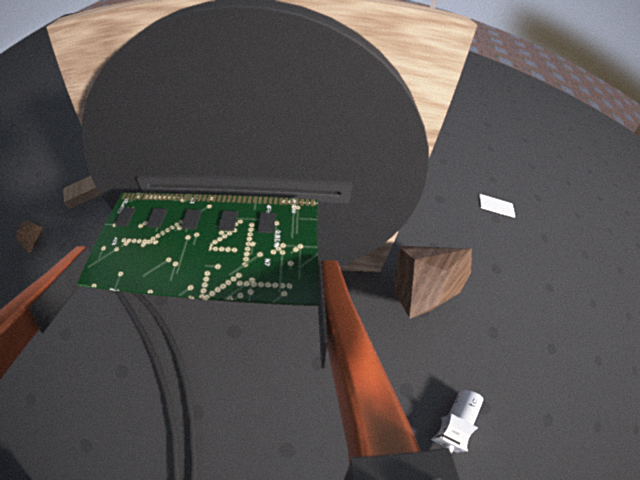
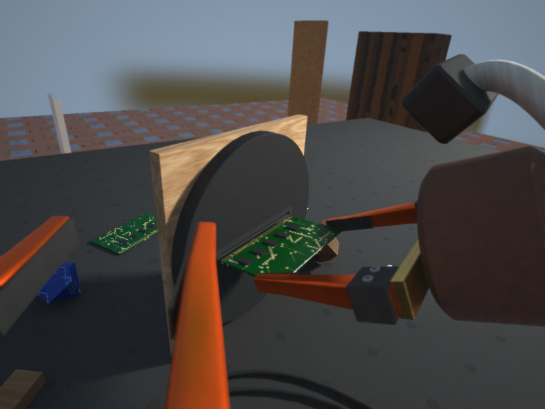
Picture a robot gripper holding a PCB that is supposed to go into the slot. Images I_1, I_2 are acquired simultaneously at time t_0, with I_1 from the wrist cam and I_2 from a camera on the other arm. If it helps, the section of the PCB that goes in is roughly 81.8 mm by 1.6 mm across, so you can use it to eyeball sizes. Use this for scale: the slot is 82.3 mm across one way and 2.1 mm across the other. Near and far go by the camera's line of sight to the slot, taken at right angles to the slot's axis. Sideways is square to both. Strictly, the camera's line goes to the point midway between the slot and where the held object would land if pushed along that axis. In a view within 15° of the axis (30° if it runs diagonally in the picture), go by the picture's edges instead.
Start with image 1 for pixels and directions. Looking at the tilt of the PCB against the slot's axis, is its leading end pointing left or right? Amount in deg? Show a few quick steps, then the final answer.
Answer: Leading end at (213, 196)
30 mm back along its center line: (194, 255)
If it were straight, that would be at (196, 261)
The difference has a component of 1.9 px left
At about 2.92 px/mm, that's 1.9 / 2.92 = 0.7 mm
Its tail end leans asin(0.7 / 30) = 1° that way, so its leading end points right
Answer: Right, 1°
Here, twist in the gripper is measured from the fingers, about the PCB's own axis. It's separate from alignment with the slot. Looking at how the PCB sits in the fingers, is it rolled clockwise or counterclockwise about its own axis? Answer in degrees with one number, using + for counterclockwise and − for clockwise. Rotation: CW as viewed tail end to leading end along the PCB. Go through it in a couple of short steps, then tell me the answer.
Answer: Across its leading end, its midline runs from (126, 194) to (312, 200)
Square in the fingers, that would run from (126, 194) to (312, 200)
So it's rolled about 0°
Answer: 0
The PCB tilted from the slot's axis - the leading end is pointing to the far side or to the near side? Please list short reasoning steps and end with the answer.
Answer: If it were straight, the PCB would be seen about 49° from end-on
It's seen about 44° from end-on
Its tail end leans 49 - 44 = 5° to the near side, so its leading end points to the far side
Answer: Far side
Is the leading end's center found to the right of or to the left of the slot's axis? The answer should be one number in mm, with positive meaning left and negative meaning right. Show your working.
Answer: Leading end at (213, 196), slot at (239, 188)
Gap along the axis ≈ 7.0 mm
Pushed straight in, it lands at (216, 183)
Its miss has a component of 23.5 px left
Scale that way ≈ 2.43 px/mm
Offset = 23.5 / 2.43 = 9.7 mm
Answer: 9.7
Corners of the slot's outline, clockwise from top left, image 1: (150, 184), (337, 192), (336, 195), (152, 188)
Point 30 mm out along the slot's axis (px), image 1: (226, 249)
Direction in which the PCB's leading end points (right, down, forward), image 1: [-0.01, -0.75, 0.66]
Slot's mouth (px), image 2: (259, 231)
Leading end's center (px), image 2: (258, 236)
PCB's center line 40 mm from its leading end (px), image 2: (307, 251)
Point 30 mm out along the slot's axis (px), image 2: (292, 245)
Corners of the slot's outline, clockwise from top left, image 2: (222, 252), (288, 212), (288, 214), (222, 255)
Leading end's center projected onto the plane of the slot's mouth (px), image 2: (251, 233)
